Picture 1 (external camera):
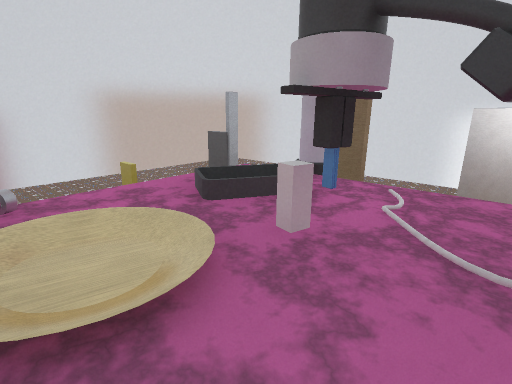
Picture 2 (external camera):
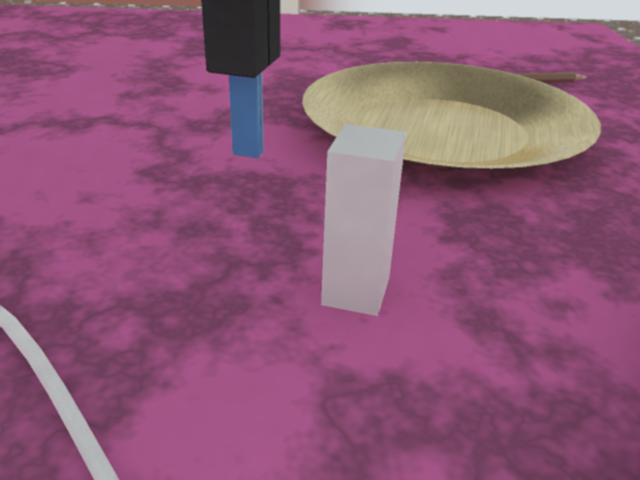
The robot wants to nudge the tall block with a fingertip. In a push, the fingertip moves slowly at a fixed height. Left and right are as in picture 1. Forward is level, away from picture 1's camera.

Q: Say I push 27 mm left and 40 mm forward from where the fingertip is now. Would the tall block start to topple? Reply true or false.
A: true
